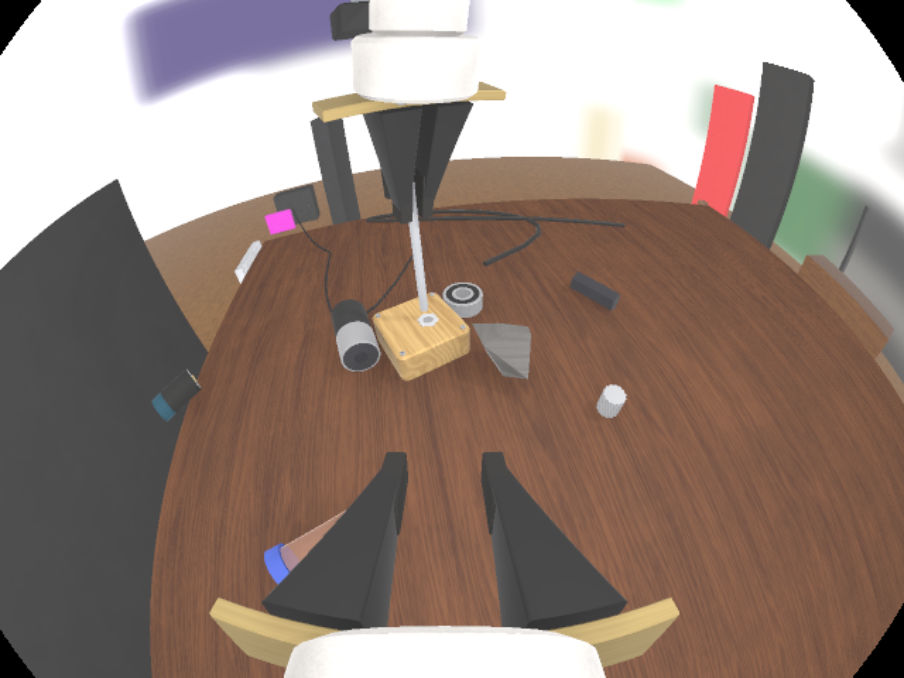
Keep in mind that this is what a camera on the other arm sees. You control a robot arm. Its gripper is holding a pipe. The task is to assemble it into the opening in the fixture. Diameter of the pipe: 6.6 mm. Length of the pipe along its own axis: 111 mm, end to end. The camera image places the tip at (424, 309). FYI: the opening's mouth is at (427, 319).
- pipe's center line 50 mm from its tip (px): (417, 255)
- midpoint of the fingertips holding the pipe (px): (412, 214)
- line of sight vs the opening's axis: 50°
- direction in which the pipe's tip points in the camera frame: [0.06, 0.71, 0.70]
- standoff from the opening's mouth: 9 mm
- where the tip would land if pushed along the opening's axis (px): (425, 317)
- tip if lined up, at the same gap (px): (426, 310)
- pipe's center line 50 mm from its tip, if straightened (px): (417, 255)
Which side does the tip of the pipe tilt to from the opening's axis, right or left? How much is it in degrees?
0°
